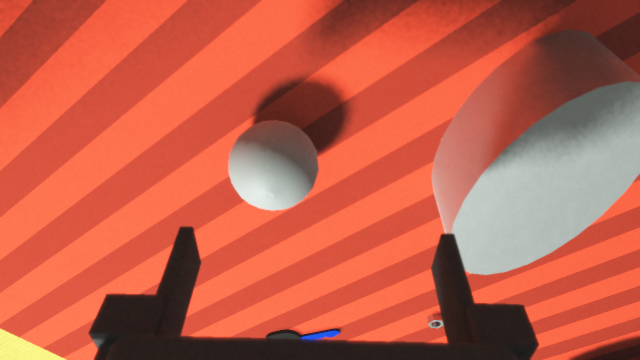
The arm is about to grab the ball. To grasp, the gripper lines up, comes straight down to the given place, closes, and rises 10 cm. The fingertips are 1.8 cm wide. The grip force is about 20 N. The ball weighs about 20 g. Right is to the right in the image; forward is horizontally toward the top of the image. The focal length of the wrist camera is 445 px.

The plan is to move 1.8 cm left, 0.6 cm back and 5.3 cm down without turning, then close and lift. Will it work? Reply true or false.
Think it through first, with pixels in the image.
Open fingertips: [186, 161] and [369, 166]
Their height above the table: 2.4 cm
Way in: clear.
The fingers overlap it by 1.7 cm from their tips.
Width at the pads: 3.8 cm
Once gripped, the pads press on it about 10° from head-on.
Weight: about 20 g
Center of mass: [273, 165], 0.4 cm horizontally from the middle of where it's gripped
The pads can hold that.
Answer: true

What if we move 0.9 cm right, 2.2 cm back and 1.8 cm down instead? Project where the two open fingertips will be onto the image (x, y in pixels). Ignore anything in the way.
[241, 248] and [441, 253]

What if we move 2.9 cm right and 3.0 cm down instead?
[290, 187] and [496, 193]

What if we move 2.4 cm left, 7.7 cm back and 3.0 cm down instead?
[190, 303] and [350, 307]

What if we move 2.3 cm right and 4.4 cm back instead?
[274, 320] and [473, 325]
